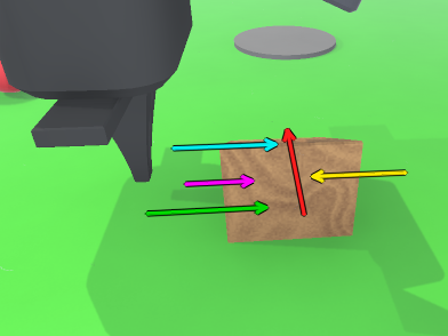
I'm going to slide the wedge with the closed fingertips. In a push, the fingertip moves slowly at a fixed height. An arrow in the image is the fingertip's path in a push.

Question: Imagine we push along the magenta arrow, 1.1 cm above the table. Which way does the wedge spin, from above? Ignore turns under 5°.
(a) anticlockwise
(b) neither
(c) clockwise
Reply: b
